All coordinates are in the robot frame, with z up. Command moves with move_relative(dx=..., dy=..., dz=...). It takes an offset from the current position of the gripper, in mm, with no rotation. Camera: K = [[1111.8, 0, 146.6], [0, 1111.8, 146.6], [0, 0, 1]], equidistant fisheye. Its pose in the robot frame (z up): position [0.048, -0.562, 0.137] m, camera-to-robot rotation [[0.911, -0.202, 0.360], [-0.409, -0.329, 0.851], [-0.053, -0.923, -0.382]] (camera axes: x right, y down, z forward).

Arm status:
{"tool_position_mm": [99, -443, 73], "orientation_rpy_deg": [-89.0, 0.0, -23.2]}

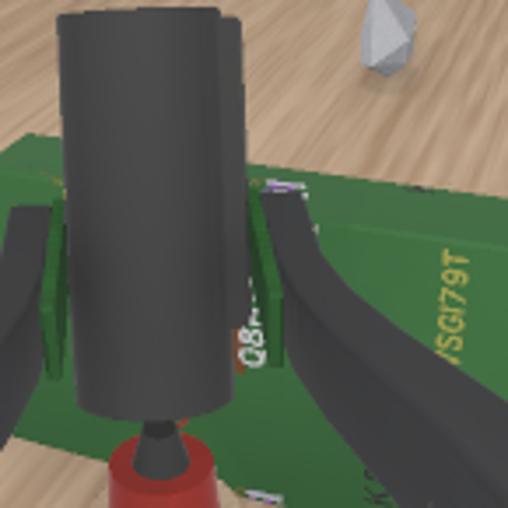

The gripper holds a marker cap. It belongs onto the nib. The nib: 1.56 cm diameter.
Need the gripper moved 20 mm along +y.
move_relative(dx=0, dy=20, dz=0)
